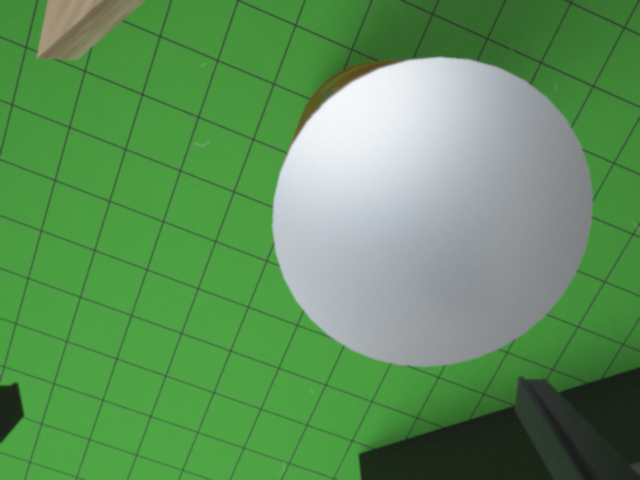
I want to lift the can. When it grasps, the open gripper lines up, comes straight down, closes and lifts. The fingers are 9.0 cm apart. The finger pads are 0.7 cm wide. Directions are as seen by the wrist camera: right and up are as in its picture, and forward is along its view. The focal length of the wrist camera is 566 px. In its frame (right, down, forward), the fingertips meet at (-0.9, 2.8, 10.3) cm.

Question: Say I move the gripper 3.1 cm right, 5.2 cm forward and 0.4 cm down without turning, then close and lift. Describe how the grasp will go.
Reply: The fingers miss it, and close on air.
